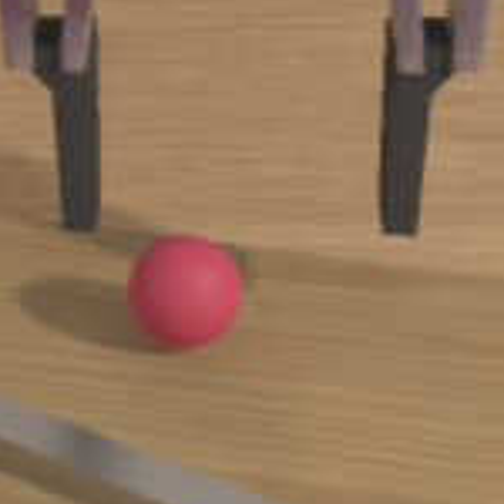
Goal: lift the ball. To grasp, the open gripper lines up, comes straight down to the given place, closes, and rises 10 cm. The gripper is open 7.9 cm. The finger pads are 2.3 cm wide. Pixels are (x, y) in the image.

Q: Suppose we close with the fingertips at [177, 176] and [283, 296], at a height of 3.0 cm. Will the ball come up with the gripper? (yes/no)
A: no
